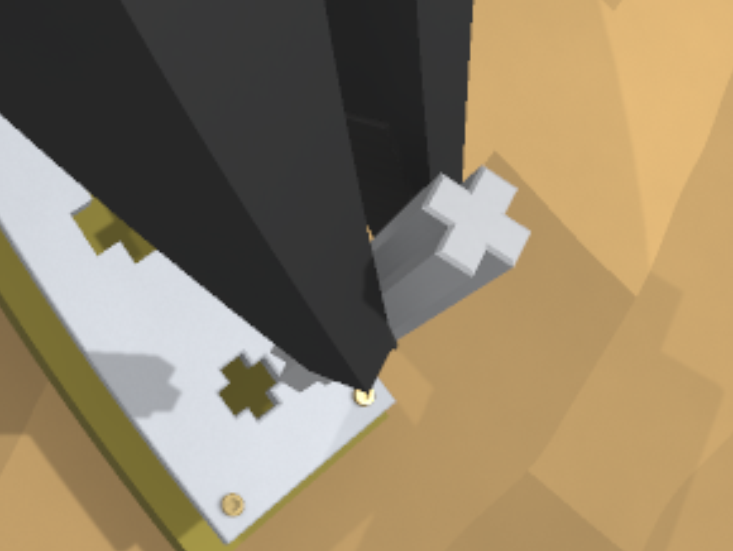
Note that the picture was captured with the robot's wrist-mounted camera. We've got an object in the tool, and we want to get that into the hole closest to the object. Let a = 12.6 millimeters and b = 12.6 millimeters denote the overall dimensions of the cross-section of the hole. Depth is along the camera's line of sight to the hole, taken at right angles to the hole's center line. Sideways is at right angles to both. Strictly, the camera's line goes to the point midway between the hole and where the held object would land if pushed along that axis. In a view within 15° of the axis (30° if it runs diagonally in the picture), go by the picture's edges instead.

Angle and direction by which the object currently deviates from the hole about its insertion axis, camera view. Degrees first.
23.0° counterclockwise
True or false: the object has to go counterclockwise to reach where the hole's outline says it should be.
False.
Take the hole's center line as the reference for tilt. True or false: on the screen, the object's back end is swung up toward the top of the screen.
True
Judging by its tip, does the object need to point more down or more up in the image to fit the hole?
up
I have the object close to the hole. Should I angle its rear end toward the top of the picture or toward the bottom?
Bottom
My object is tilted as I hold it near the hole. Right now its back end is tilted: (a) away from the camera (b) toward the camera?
b
